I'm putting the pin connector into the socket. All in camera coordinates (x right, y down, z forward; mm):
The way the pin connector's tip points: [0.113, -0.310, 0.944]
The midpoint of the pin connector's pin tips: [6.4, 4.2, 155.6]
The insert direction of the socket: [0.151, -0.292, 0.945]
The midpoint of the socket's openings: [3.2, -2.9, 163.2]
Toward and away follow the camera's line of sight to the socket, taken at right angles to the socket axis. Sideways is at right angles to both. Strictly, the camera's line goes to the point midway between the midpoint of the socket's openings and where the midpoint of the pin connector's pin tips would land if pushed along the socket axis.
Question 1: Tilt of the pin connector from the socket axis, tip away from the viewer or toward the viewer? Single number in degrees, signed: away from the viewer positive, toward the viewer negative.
0
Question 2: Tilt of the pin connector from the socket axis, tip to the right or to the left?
left
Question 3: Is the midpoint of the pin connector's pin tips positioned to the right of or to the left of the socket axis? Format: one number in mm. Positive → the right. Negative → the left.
+5.9
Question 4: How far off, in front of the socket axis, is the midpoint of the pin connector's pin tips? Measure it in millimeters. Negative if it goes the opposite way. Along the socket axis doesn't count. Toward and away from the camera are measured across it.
-2.5
